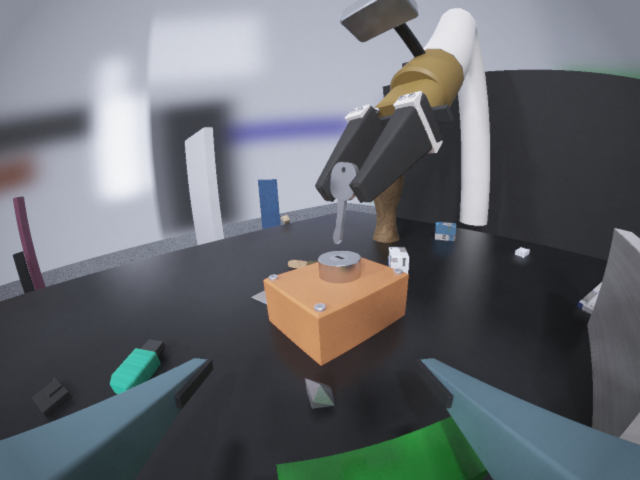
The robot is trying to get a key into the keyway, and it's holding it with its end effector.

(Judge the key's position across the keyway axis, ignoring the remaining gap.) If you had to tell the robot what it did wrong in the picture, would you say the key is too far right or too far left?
I'd say it's too far left.
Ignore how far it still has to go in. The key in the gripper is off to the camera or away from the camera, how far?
To the camera, 4.2 mm.
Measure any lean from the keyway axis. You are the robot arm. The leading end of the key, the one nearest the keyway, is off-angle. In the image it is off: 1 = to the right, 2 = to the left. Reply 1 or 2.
2
